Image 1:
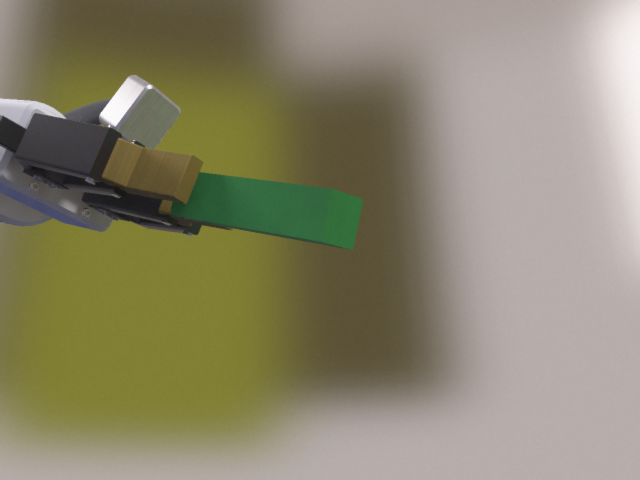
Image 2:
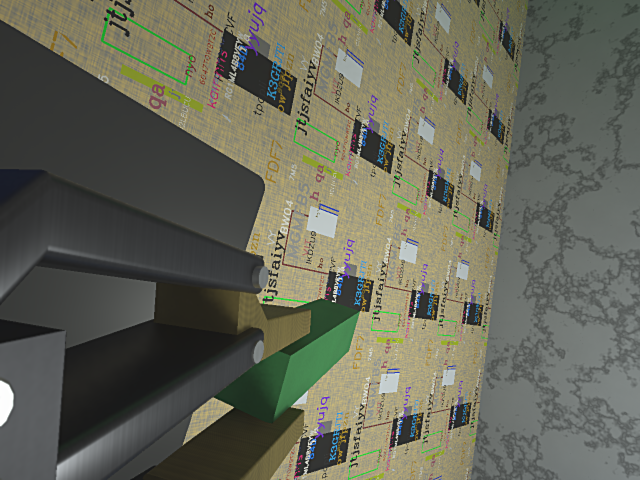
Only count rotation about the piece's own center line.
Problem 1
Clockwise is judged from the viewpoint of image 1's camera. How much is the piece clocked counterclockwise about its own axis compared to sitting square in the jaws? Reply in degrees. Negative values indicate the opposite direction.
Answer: 12
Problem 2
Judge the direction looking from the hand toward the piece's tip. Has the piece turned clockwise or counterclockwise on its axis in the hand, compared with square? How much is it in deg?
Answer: clockwise, 12 deg
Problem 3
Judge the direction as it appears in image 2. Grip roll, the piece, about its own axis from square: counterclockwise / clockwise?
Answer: clockwise
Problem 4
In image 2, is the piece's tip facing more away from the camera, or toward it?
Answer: away
